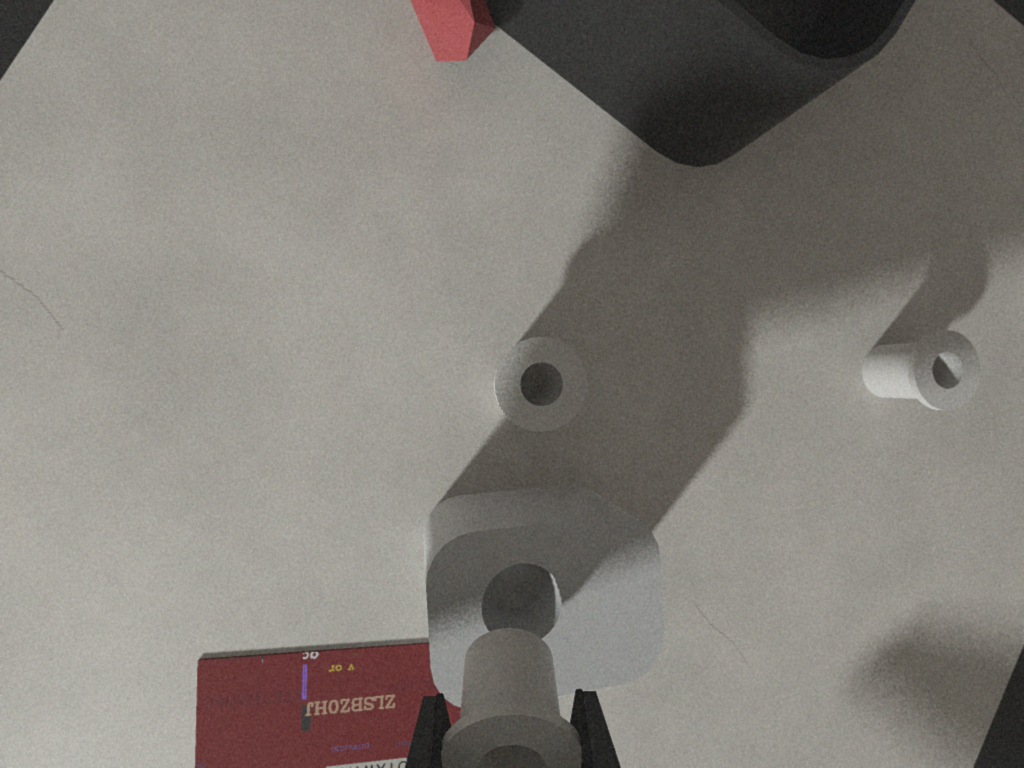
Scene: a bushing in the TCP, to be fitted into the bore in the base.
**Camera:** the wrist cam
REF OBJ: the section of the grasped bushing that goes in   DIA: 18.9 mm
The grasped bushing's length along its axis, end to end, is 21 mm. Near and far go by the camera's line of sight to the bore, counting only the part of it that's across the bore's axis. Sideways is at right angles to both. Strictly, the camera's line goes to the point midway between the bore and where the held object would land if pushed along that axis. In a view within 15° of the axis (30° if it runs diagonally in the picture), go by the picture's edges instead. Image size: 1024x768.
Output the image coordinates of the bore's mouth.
[522, 604]

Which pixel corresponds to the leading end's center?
[508, 663]

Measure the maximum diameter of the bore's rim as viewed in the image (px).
85

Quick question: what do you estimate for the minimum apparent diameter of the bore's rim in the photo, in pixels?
77

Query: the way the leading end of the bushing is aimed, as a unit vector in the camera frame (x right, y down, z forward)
[-0.01, -0.31, 0.95]

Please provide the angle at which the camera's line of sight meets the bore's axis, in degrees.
28

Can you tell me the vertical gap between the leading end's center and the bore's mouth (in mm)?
10.9

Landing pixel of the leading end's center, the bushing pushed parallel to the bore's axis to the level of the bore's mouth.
[499, 636]

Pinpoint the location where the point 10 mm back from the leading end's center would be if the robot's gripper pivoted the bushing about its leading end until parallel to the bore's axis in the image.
[518, 693]

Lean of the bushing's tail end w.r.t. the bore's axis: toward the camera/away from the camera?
Away

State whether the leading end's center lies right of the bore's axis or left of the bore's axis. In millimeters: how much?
7.5 mm left

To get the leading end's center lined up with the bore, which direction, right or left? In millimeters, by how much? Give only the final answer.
7.5 mm right

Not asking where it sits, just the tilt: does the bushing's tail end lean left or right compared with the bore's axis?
Left

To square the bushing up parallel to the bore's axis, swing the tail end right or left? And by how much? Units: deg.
15° right

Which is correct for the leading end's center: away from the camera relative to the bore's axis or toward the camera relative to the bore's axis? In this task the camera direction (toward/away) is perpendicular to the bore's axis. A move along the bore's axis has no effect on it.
Away

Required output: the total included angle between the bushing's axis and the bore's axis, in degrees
20
